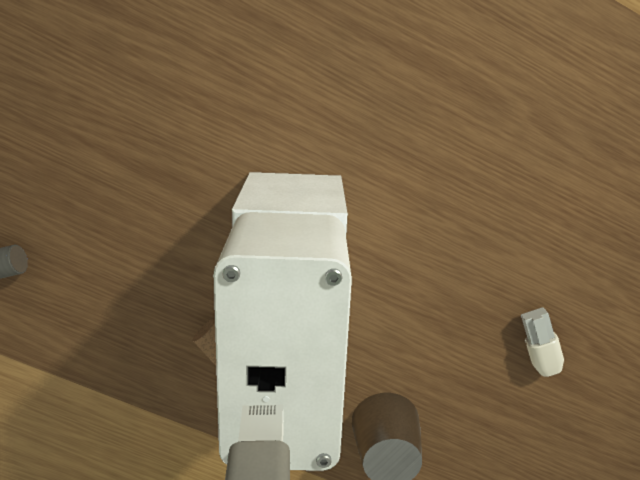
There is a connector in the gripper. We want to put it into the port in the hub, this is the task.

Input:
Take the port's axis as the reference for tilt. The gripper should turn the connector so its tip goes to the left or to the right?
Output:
So the tip goes to the right.

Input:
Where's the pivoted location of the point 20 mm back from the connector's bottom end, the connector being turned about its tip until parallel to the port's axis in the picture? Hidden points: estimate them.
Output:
(256, 462)

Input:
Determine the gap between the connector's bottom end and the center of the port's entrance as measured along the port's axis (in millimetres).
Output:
17.3 mm

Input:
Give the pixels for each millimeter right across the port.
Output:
3.1

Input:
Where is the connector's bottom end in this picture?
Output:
(263, 412)

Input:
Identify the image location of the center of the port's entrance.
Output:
(266, 376)

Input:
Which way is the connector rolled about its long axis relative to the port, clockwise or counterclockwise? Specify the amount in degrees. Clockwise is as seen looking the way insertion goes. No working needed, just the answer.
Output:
counterclockwise, 3°

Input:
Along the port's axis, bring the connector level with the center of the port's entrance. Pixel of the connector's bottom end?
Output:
(268, 377)

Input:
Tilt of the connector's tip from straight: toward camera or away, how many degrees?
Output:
Toward, 8°

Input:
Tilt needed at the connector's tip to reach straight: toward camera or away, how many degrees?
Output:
Away, 8°
